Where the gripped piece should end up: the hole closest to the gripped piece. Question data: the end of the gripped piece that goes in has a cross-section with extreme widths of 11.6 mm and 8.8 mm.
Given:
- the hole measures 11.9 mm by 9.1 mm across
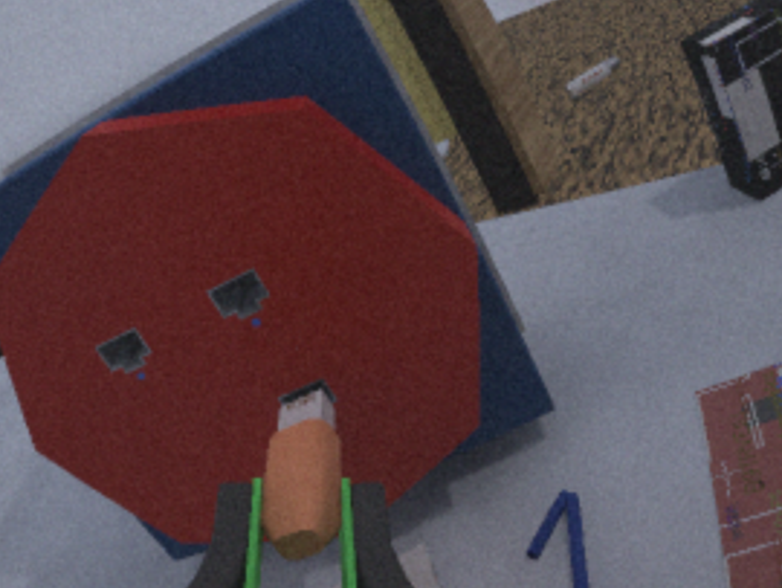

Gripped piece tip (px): (307, 407)
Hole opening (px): (307, 399)
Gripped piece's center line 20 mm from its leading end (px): (304, 456)
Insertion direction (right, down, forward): [0.06, -0.30, 0.95]
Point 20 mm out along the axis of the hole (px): (305, 446)
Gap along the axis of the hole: 3.4 mm
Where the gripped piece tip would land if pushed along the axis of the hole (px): (307, 399)

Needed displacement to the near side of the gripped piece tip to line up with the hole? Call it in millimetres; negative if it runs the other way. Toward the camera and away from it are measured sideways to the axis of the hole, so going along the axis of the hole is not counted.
0.0
